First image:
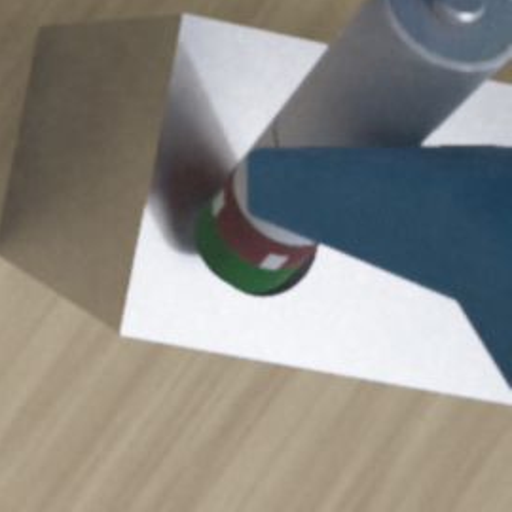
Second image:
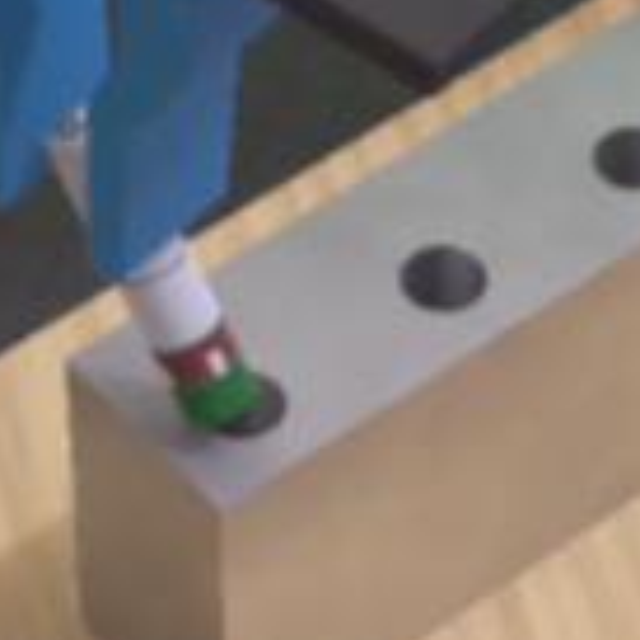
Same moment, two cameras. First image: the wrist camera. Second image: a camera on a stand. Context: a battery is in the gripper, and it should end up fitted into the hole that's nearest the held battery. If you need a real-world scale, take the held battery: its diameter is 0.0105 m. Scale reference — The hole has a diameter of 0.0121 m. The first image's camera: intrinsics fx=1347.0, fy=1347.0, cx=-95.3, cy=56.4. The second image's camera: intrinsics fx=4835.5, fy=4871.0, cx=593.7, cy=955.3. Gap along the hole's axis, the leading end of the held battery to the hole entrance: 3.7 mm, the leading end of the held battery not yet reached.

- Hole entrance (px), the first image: (264, 239)
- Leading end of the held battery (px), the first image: (243, 243)
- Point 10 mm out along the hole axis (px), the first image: (308, 253)
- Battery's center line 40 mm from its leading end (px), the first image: (428, 34)
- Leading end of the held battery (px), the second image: (221, 403)
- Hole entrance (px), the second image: (241, 404)
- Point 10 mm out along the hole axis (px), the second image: (240, 354)
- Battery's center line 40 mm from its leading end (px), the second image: (91, 147)
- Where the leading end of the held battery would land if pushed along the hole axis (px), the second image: (221, 421)
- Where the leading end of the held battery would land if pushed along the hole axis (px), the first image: (229, 238)

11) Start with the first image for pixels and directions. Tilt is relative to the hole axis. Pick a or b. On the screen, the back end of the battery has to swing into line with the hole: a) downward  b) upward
a

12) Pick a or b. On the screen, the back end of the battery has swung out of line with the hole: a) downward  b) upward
b

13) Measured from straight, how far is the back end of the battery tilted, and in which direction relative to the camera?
11°, toward the camera

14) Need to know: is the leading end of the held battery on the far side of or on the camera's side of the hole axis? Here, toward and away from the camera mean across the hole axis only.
Camera's side

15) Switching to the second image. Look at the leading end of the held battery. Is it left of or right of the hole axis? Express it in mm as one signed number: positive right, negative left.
-2.6
